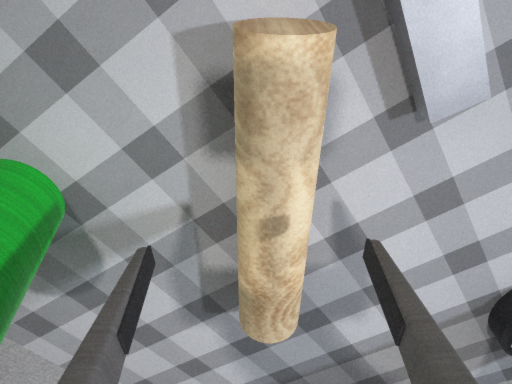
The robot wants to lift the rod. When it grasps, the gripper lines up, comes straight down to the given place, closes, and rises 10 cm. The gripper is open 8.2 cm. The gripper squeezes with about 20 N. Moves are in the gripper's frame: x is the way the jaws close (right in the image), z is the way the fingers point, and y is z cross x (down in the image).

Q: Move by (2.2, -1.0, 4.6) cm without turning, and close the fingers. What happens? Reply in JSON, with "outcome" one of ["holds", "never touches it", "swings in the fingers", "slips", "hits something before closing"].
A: {"outcome": "holds"}

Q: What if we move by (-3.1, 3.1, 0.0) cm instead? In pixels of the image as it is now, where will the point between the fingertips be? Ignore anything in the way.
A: (190, 304)

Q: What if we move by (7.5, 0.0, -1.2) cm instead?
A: (466, 267)

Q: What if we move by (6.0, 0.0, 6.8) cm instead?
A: (365, 160)

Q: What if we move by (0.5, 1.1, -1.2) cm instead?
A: (272, 293)
